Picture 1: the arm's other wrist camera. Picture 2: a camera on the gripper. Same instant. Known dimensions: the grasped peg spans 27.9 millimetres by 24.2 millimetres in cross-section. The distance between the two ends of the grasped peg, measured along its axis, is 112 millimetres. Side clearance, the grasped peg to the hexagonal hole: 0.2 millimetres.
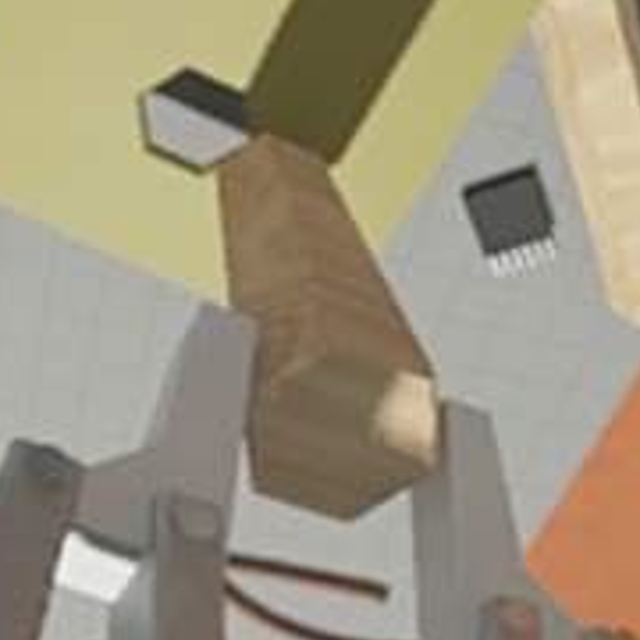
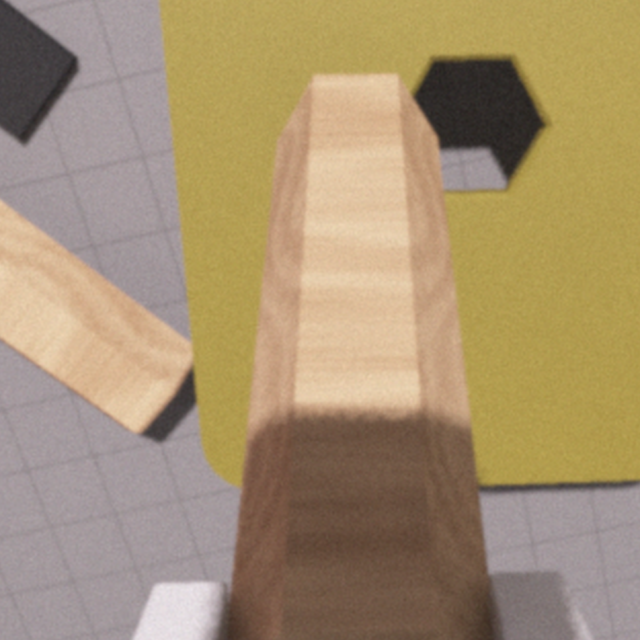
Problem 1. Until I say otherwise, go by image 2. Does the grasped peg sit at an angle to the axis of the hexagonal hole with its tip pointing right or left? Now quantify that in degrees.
right, 1°

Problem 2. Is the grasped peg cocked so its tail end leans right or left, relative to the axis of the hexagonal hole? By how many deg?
left, 1°

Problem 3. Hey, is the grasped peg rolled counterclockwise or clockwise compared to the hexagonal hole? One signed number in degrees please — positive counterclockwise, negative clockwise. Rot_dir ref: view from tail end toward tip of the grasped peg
0

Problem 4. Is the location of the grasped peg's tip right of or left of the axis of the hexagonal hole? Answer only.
left

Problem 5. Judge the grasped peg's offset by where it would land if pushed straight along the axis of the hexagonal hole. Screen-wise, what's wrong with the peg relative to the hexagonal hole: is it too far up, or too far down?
It's too far up on the screen.

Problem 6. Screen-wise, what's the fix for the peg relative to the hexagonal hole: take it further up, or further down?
Take it further down on the screen.

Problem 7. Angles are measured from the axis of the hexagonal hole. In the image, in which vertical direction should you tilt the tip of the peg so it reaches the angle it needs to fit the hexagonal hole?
Down

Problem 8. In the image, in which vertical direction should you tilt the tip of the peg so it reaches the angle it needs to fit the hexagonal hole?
Down
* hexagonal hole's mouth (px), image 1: [194, 122]
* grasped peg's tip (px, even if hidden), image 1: [270, 190]
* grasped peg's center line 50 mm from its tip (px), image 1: [292, 267]
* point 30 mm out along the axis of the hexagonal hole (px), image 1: [173, 191]
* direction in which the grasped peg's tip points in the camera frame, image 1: [-0.16, -0.19, 0.97]
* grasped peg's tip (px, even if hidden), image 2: [357, 136]
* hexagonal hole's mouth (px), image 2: [471, 129]
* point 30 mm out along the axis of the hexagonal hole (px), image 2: [492, 164]
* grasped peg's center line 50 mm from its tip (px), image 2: [358, 315]
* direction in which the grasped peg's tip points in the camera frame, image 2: [-0.02, -0.67, 0.74]
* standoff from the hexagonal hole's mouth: 11.4 mm
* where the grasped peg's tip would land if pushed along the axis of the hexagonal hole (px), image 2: [356, 124]
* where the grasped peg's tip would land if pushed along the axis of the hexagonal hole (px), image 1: [274, 165]
